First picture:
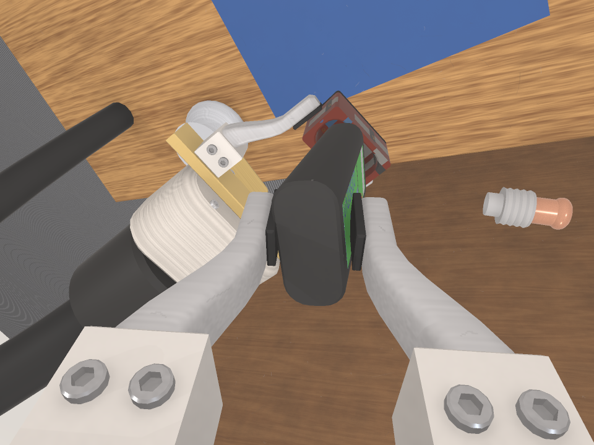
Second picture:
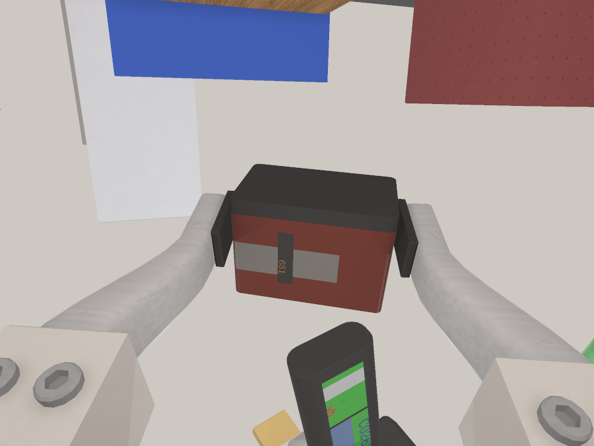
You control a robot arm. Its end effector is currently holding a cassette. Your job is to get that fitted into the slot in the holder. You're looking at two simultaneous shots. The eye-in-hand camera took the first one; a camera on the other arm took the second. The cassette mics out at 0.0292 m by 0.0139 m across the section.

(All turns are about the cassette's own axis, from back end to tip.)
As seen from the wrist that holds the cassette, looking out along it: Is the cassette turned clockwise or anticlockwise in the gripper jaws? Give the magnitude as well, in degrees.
Anticlockwise, 9°
